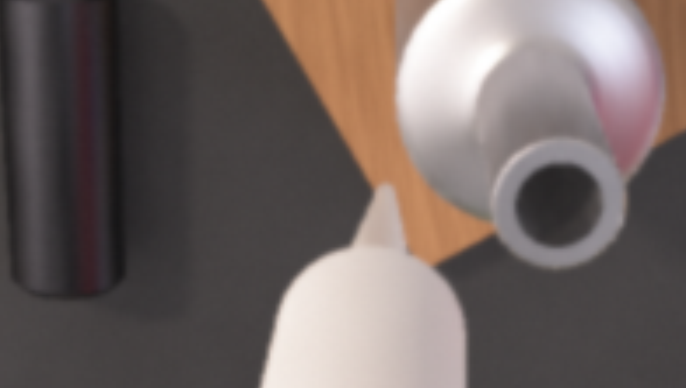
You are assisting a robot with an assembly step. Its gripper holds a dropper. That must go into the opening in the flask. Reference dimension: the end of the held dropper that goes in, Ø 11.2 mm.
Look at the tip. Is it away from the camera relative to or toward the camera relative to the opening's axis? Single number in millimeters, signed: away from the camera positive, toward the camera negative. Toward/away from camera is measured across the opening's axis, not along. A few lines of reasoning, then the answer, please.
Tip at (385, 192), opening at (559, 205)
Gap along the axis ≈ 3.8 mm
Pushed straight in, it lands at (385, 183)
Its miss has a component of 48.1 px toward the camera
Scale that way ≈ 7.38 px/mm
Offset = 48.1 / 7.38 = 6.5 mm
So: -6.5
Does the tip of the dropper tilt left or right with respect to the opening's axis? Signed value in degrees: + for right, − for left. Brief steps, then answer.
Tip at (385, 192)
50 mm back along its center line: (370, 336)
If it were straight, that would be at (384, 337)
The difference has a component of 13.9 px left
At about 9.56 px/mm, that's 13.9 / 9.56 = 1.5 mm
Its tail end leans asin(1.5 / 50) = 2° that way, so its tip points right
So: +2
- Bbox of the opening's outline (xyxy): [514, 162, 603, 247]
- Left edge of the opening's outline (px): (514, 212)
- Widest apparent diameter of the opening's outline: 90 px
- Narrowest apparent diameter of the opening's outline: 84 px
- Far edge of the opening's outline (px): (563, 247)
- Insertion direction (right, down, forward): [0.03, -0.49, 0.87]
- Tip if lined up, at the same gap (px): (561, 214)
